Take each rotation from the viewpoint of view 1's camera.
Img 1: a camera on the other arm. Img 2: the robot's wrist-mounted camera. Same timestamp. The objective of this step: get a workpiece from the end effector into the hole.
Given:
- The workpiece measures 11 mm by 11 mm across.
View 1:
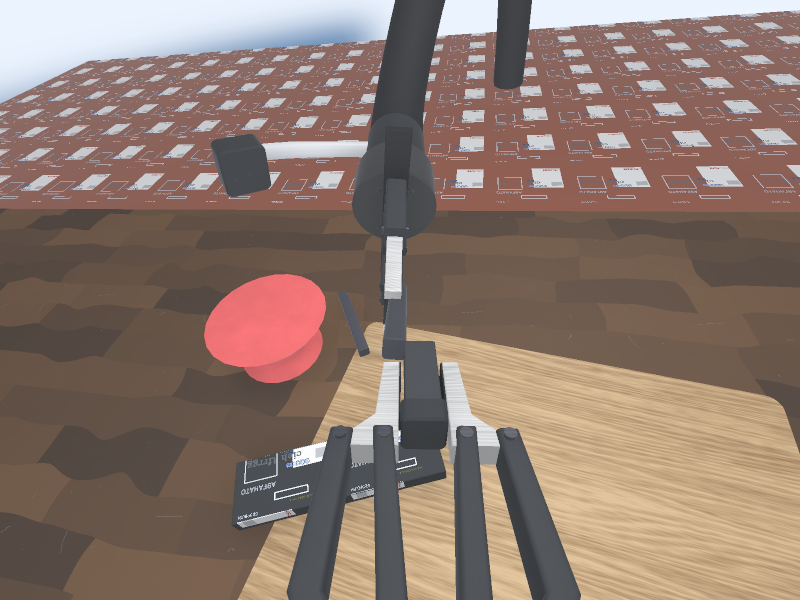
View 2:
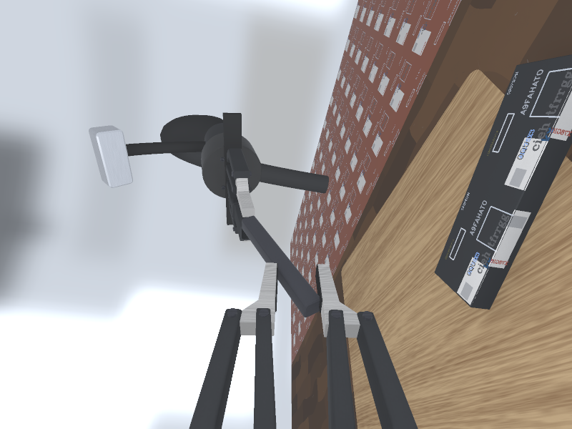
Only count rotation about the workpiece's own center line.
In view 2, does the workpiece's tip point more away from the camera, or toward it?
away
